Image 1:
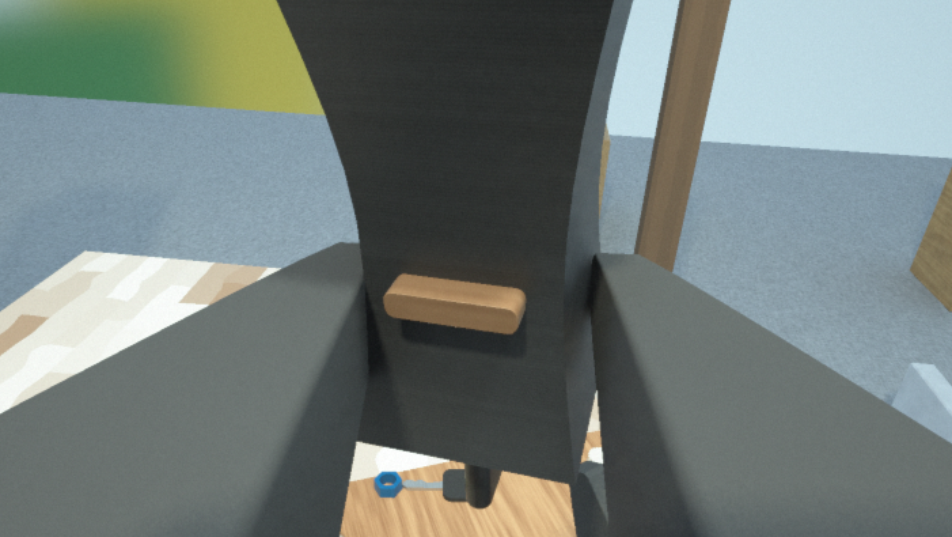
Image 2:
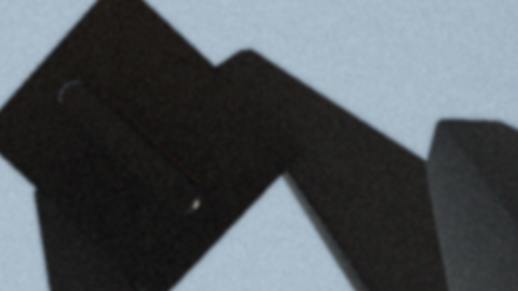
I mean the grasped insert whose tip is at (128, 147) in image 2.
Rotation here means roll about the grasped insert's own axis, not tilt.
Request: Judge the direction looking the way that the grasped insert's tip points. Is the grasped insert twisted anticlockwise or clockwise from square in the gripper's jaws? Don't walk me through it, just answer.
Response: clockwise
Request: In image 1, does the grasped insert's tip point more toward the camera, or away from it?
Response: away
